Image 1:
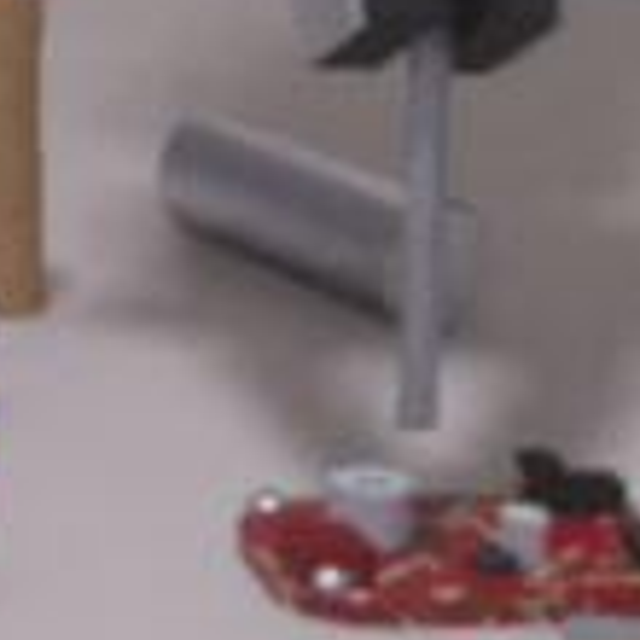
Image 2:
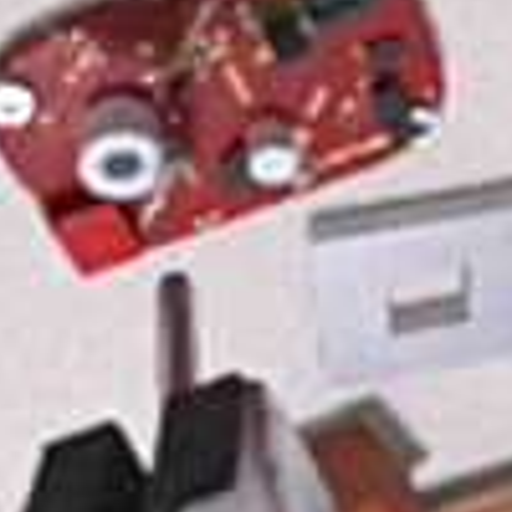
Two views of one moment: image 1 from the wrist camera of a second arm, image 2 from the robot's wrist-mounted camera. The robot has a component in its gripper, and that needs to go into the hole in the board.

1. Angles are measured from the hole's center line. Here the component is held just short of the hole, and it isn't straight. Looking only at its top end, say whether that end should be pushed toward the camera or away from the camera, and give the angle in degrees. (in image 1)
Toward the camera, 16°
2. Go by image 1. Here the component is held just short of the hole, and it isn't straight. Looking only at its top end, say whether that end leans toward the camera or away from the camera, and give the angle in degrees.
Away from the camera, 16°
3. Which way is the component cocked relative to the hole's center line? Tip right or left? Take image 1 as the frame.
Right
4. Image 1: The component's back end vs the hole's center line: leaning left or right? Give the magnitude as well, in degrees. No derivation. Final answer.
Left, 3 degrees
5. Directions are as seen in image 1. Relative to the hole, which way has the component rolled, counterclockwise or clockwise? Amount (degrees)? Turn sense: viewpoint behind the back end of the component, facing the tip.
Hard to tell from this view: somewhere between 21 degrees clockwise and 20 degrees counterclockwise. I'd look again from closer, or from another side.
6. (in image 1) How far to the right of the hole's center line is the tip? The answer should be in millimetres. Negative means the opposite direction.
5
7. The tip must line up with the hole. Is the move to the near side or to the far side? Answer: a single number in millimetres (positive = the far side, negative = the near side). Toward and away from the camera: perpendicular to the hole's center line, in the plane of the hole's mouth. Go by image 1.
12
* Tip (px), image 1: [416, 431]
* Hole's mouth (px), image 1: [372, 481]
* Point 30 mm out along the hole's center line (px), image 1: [394, 214]
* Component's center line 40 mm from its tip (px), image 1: [429, 45]
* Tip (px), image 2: [175, 285]
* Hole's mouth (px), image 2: [122, 166]
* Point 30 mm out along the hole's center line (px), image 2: [143, 356]
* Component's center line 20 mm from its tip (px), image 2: [179, 379]
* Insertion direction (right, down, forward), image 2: [-0.17, -0.58, 0.80]
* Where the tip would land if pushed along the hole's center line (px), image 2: [168, 230]
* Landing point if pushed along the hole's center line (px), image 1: [409, 513]
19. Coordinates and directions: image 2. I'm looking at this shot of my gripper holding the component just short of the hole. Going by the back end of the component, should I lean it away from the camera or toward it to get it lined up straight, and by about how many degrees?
Away from the camera, 16°
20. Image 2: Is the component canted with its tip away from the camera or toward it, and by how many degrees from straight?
Tip away from the camera, 16°
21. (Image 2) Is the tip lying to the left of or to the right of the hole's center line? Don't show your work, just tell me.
Right
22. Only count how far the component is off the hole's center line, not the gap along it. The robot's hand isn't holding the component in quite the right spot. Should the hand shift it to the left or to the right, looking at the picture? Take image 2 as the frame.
It should shift it to the left.
